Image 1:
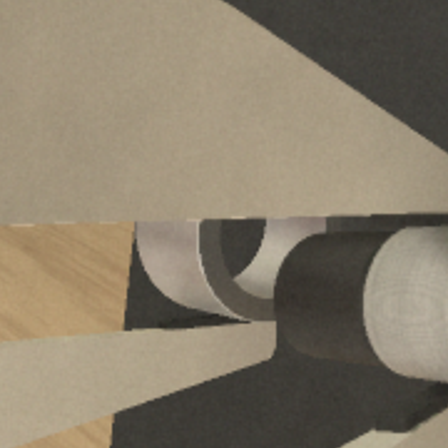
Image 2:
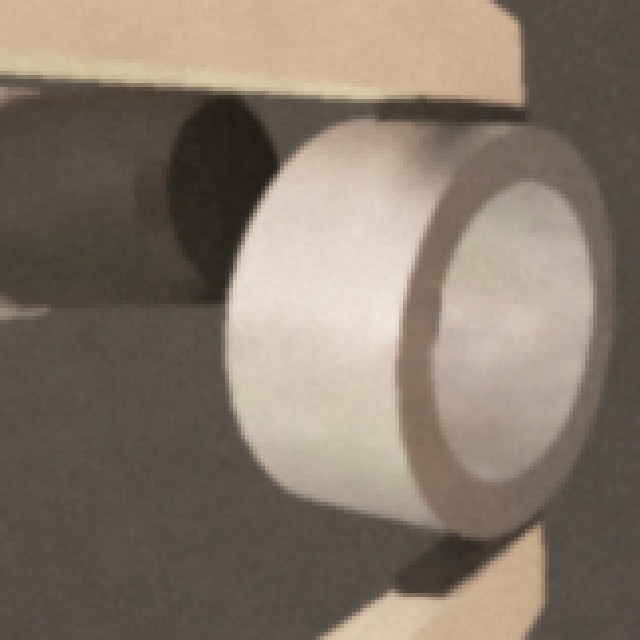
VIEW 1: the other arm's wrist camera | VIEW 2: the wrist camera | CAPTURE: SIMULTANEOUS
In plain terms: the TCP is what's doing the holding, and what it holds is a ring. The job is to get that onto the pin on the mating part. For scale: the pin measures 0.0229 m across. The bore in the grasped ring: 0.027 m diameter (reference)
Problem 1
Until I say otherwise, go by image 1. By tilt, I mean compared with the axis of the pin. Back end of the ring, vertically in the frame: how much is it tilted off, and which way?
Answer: 6°, up
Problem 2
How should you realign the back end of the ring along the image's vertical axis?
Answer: Tilt it down
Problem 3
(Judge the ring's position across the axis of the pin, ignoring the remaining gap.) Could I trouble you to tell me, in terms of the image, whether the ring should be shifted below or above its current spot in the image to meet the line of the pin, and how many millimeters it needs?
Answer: Below, 12.0 mm
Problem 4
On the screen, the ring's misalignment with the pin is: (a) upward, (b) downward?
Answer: (a) upward
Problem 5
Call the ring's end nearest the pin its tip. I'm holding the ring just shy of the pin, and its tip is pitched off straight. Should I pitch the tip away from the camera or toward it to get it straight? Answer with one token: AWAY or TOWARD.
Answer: TOWARD
